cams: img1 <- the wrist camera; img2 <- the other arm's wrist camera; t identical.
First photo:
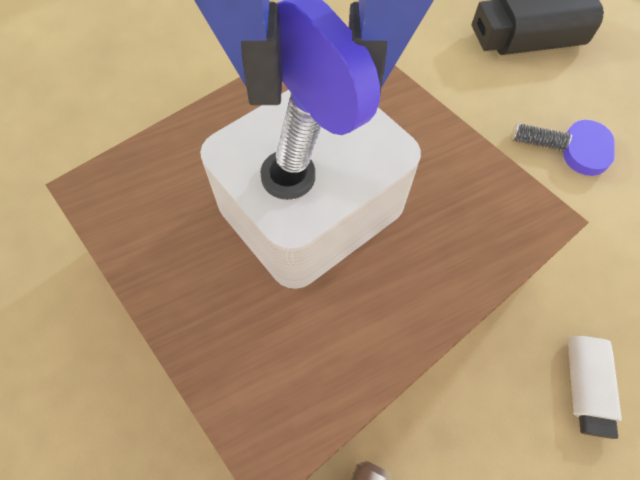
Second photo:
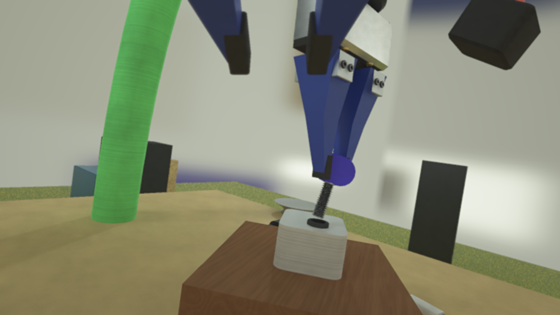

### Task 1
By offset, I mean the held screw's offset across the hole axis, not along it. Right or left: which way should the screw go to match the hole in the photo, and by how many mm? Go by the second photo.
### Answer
Right, 1.0 mm
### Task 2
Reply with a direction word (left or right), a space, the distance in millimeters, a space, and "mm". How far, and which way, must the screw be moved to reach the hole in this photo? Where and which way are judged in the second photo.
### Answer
right 1.0 mm
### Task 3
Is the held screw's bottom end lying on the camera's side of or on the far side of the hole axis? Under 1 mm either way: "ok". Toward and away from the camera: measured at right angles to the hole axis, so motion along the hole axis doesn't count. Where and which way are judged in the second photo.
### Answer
far side
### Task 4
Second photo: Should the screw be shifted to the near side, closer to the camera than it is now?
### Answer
Yes
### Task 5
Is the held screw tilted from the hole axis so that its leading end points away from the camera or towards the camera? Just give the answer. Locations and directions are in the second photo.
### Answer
towards
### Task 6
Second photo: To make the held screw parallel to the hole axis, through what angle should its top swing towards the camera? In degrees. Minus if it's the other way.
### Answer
7
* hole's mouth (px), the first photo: x=287, y=170
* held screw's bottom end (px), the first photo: x=292, y=158
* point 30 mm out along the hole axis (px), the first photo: x=281, y=95
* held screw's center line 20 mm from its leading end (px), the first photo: x=305, y=116
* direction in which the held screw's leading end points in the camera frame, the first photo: [-0.20, 0.39, 0.90]
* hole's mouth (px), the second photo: x=318, y=221
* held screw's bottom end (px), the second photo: x=317, y=216
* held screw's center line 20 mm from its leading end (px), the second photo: x=326, y=191
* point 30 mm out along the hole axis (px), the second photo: x=324, y=181
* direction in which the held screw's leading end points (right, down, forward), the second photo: [-0.34, 0.94, -0.05]
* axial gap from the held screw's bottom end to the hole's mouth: 2.7 mm
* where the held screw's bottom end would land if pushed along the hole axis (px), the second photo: x=317, y=220
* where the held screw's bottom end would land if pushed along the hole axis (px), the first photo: x=292, y=164
